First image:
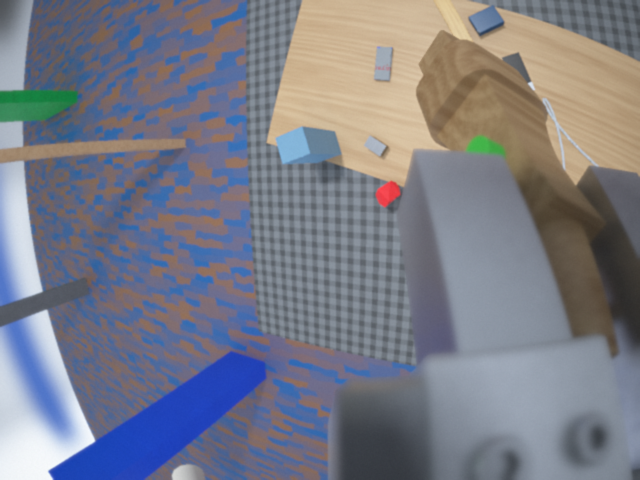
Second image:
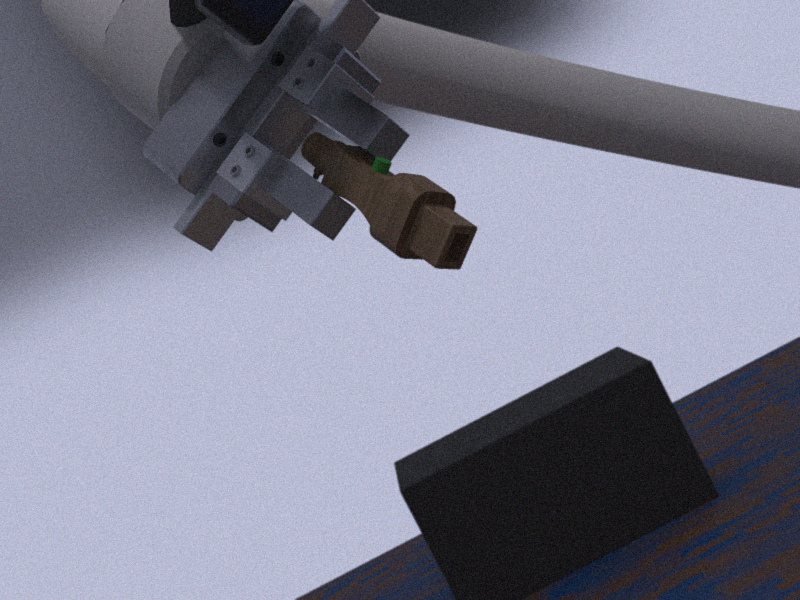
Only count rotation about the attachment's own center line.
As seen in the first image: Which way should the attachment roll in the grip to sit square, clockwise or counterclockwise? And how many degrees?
21° counterclockwise

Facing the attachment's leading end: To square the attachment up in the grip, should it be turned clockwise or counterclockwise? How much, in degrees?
21° clockwise

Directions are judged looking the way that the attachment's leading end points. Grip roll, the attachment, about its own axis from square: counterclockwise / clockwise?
clockwise

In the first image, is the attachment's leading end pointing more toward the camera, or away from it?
away

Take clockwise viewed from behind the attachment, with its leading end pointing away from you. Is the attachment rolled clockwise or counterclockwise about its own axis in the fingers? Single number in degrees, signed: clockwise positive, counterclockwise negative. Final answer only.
21
